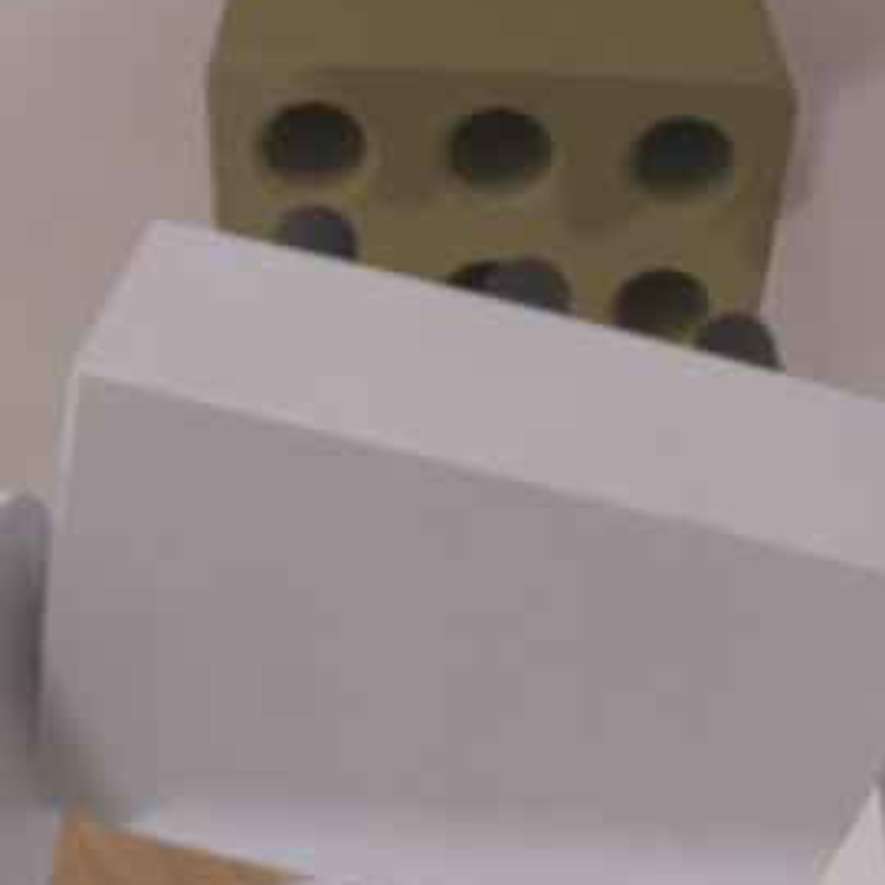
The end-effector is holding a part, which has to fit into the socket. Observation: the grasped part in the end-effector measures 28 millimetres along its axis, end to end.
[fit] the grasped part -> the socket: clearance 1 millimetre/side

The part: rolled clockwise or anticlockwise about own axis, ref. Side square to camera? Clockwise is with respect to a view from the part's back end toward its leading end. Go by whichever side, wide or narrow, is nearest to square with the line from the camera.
clockwise
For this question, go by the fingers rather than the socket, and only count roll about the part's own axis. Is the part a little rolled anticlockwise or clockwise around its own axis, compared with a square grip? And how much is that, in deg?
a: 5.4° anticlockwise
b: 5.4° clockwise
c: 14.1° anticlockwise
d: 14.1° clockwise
d
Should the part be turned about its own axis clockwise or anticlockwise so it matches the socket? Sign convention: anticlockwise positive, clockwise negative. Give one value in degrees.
10.8
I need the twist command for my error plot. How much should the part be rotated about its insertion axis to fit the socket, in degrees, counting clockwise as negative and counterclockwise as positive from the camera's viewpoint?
10.8°
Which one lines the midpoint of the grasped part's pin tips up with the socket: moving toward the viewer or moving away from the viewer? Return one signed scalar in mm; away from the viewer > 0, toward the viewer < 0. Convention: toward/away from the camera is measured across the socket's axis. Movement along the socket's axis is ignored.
2.0
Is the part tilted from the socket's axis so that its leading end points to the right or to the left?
right
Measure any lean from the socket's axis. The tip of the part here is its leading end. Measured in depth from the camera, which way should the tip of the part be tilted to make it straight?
Toward the camera
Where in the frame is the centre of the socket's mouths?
(495, 235)
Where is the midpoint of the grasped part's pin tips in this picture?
(500, 387)
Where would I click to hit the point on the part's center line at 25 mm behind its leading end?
(471, 671)
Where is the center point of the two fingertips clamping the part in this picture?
(477, 560)
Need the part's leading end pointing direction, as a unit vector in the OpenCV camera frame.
[0.16, -0.55, 0.82]
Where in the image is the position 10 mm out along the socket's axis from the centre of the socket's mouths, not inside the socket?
(497, 327)
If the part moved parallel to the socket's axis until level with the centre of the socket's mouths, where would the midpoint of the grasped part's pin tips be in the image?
(496, 210)
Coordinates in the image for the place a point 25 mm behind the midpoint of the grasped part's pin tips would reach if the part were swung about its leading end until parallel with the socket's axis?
(503, 740)
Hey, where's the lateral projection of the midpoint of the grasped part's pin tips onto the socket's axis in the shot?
(498, 413)
